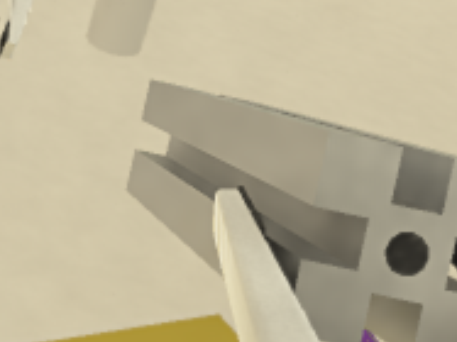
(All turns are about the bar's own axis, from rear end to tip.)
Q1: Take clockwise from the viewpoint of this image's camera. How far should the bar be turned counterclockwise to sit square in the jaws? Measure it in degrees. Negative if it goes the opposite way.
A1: +11.4
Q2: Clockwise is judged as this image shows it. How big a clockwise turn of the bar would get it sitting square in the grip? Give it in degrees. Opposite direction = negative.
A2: -11.4
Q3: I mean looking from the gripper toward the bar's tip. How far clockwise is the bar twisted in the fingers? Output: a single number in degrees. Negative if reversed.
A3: +11.4
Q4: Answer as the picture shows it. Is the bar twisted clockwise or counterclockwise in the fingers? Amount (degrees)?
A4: clockwise, 11.4°
